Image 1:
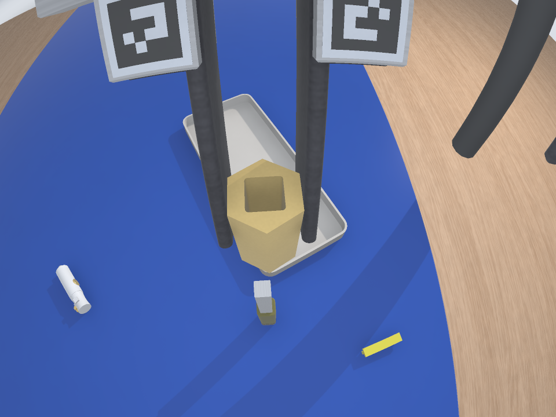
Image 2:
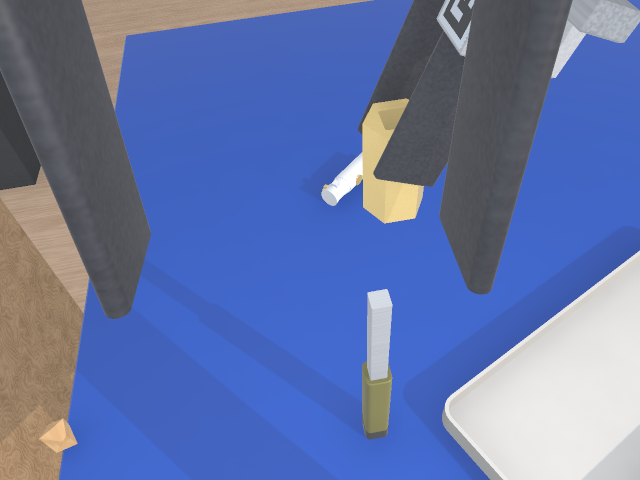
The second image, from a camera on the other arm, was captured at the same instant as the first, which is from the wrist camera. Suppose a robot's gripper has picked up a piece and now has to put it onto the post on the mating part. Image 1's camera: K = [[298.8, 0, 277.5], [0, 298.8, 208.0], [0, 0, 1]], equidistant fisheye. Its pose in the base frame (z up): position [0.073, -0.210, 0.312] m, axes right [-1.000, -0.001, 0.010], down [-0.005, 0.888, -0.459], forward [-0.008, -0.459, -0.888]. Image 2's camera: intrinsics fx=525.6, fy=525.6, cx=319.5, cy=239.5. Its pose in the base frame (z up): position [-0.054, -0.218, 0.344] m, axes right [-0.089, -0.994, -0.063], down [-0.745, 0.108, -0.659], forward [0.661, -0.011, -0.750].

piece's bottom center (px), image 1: x=267, y=244
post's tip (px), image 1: x=262, y=288
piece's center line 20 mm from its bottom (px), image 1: x=266, y=220
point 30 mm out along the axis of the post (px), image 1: x=259, y=275
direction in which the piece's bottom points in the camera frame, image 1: [-0.01, 0.46, 0.89]
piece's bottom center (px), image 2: x=392, y=202
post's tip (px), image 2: x=379, y=299
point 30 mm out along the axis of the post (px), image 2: x=381, y=256
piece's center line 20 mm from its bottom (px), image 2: x=395, y=158
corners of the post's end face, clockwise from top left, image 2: x=367, y=292, x=387, y=288, x=392, y=305, x=371, y=309
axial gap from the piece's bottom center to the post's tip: 65 mm
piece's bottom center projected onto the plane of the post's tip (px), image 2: x=386, y=306
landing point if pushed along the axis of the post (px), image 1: x=270, y=284

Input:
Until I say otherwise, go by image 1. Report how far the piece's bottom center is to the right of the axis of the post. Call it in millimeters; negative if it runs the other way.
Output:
4

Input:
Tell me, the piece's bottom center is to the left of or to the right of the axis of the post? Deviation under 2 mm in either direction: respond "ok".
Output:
right

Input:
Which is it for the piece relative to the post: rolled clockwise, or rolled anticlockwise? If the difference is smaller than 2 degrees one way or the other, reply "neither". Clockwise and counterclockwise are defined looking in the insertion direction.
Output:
neither

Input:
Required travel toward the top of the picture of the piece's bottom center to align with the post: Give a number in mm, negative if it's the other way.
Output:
-2

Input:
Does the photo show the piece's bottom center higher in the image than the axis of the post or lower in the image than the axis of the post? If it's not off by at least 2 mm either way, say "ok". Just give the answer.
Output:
higher
